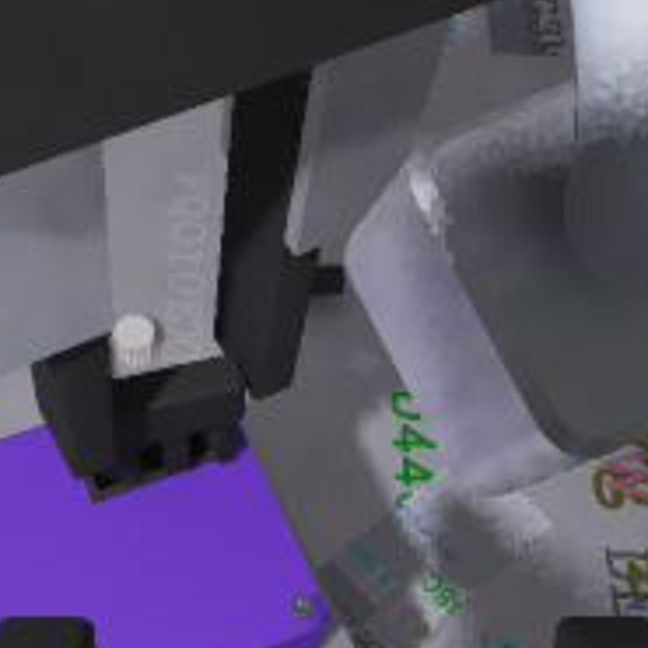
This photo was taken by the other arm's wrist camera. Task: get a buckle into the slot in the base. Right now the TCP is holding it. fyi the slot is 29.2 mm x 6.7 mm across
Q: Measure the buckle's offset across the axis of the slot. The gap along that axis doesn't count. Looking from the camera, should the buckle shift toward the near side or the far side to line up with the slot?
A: Far side

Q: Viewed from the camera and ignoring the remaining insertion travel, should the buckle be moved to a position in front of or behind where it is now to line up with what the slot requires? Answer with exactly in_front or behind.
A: behind

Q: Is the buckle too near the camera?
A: Yes

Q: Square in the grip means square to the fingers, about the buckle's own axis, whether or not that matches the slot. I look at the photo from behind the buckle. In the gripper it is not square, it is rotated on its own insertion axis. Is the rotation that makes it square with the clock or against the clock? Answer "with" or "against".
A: against

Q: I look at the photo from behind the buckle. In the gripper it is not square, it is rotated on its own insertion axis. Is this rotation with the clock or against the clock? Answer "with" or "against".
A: with

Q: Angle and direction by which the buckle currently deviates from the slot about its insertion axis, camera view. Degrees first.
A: 8° clockwise

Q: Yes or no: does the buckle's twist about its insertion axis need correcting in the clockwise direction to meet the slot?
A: No

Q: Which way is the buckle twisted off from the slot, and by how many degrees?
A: Clockwise, 8°

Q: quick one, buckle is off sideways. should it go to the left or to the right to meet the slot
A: to the left
